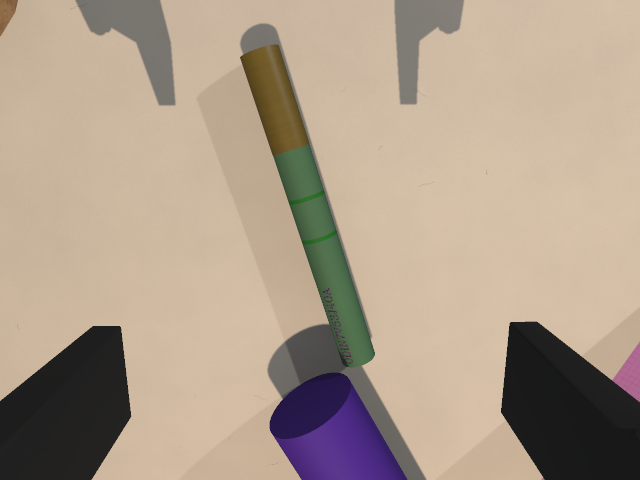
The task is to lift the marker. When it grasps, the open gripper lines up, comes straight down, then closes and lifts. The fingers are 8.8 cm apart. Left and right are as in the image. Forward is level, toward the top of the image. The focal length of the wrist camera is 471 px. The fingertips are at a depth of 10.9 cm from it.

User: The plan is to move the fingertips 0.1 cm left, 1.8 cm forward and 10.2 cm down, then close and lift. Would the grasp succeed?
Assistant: Yes.

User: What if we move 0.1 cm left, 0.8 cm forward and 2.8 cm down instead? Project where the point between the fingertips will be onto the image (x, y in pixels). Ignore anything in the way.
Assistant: [311, 296]

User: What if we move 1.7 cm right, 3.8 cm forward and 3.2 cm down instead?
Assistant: [374, 190]

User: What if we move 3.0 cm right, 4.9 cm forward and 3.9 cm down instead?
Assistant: [419, 148]

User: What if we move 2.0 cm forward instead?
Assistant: [316, 288]

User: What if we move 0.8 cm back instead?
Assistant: [316, 401]

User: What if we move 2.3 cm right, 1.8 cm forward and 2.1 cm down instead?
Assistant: [401, 268]

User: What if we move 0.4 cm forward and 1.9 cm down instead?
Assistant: [316, 322]
